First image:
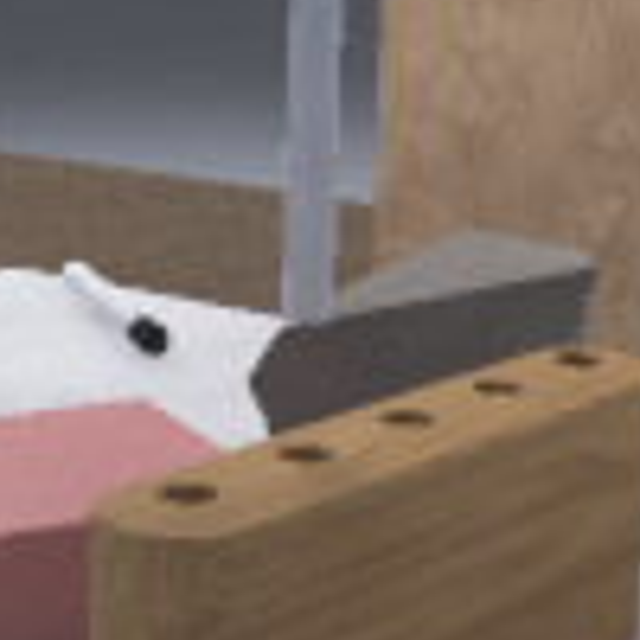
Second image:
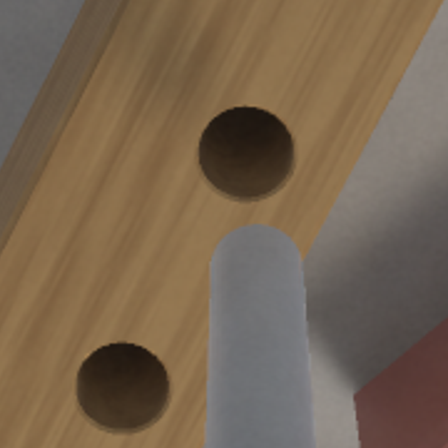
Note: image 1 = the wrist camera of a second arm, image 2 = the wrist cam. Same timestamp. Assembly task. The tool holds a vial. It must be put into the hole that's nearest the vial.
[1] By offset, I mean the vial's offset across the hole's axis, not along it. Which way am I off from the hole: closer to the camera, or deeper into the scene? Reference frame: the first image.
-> Deeper into the scene.
